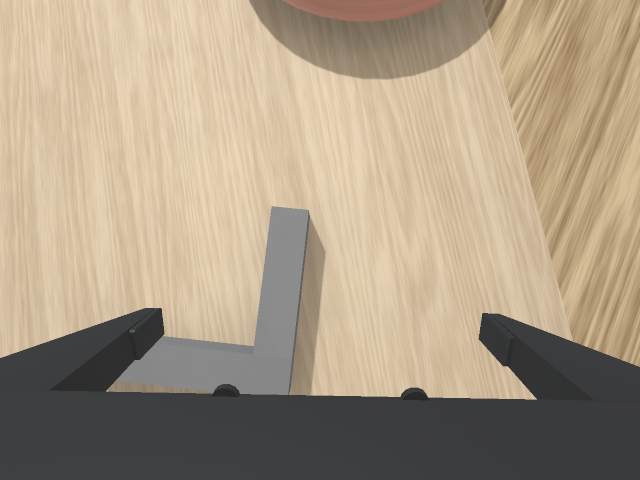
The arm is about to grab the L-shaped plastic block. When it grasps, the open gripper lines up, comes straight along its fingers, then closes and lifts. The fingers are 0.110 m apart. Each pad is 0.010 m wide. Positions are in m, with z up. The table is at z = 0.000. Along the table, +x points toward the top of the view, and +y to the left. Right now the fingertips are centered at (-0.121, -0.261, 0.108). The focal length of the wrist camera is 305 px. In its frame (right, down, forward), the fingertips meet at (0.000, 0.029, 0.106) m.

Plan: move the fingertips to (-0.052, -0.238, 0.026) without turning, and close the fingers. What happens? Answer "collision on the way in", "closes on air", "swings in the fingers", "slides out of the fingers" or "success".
closes on air

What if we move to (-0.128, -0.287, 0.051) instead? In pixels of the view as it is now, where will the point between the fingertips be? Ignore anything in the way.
(370, 320)

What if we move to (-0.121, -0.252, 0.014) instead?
(306, 300)
